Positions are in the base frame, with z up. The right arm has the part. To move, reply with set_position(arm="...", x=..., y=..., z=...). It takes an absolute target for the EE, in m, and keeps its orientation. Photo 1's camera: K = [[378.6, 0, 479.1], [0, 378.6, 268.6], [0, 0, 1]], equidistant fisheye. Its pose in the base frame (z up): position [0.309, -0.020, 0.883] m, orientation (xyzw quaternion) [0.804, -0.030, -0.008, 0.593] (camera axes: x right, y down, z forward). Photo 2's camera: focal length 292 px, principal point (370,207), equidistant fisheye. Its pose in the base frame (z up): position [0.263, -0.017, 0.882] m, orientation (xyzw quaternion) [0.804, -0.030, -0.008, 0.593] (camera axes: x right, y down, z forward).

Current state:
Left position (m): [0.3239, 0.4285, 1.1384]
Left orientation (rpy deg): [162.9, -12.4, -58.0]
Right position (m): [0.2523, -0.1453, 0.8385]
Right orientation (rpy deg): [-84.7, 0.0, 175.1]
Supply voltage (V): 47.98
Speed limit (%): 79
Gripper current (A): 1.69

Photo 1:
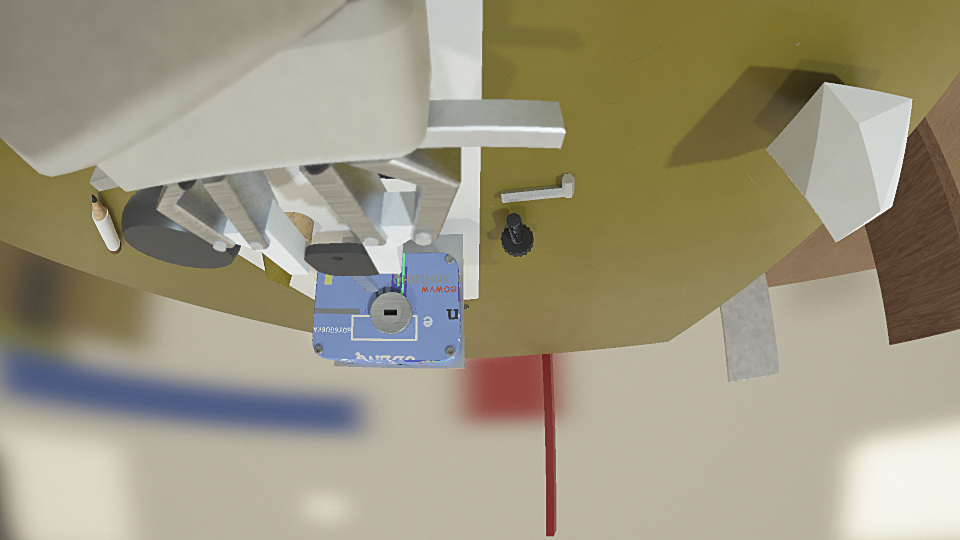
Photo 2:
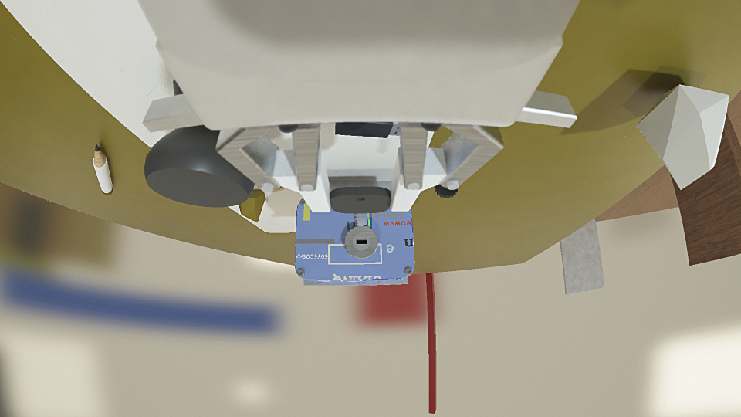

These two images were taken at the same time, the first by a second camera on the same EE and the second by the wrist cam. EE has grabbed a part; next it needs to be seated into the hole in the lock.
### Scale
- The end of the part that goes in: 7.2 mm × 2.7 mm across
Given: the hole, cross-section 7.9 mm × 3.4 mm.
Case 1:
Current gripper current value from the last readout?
1.69 A
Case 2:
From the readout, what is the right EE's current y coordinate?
-0.1453
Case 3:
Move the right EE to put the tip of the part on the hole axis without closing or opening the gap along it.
set_position(arm="right", x=0.2524, y=-0.1453, z=0.8415)
